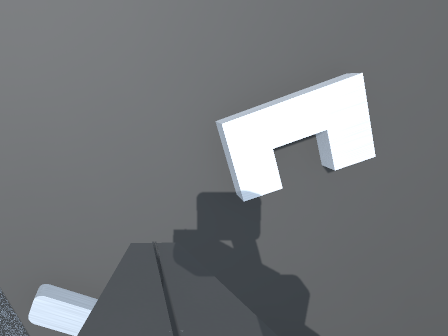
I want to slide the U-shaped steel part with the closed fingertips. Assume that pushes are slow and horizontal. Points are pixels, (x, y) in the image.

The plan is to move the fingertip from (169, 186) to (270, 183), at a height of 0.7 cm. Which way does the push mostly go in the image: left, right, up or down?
right

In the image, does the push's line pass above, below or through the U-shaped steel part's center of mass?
Below it

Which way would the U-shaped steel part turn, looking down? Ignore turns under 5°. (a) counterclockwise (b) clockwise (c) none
a
